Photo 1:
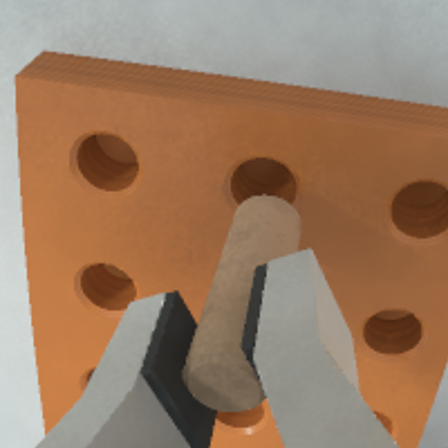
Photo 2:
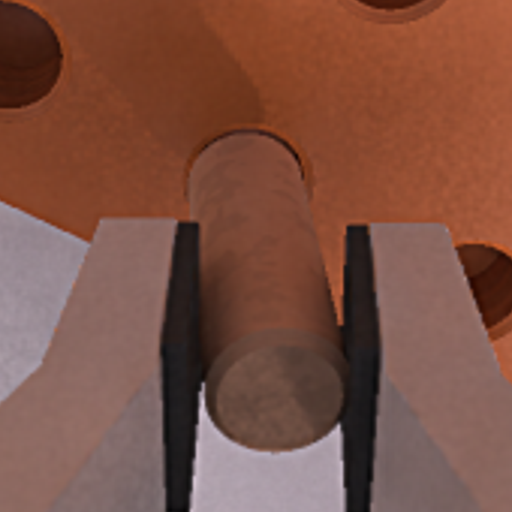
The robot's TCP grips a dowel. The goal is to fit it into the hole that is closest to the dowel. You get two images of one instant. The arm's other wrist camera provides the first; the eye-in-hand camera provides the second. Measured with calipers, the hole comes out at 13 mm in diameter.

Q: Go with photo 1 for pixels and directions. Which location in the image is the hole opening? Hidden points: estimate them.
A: (262, 190)
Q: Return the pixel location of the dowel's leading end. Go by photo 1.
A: (268, 220)
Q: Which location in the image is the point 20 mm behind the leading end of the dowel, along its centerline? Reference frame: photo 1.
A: (250, 290)
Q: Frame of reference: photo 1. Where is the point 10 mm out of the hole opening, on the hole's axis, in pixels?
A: (256, 218)
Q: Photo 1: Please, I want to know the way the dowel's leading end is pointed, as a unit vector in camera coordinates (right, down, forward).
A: [0.15, -0.46, 0.88]
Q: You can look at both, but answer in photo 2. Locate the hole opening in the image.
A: (248, 182)
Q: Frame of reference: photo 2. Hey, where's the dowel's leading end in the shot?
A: (244, 181)
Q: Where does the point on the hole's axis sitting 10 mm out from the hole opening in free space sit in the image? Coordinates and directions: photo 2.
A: (249, 225)
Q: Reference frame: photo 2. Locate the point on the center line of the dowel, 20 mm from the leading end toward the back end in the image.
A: (258, 269)
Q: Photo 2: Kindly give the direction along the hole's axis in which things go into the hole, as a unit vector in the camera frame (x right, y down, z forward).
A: [-0.01, -0.49, 0.87]
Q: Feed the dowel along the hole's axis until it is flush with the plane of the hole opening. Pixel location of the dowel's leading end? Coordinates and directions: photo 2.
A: (244, 157)
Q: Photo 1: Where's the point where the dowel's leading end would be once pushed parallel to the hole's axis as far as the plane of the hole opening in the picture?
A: (272, 204)
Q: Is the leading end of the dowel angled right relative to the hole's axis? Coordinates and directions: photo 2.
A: No
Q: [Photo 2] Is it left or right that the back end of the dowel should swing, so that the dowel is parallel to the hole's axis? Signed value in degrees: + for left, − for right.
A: +3.6
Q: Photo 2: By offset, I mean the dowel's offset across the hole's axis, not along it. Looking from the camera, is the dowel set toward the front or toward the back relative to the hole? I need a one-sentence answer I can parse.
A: It is set toward the front.
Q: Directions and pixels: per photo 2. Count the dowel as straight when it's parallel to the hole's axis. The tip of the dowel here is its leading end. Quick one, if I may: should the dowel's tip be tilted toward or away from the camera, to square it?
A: Toward
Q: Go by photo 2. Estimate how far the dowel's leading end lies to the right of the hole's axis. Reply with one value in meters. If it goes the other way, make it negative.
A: -0.0004
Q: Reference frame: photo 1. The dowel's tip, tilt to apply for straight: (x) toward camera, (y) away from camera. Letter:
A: y
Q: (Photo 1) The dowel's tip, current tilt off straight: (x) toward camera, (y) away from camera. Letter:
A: x
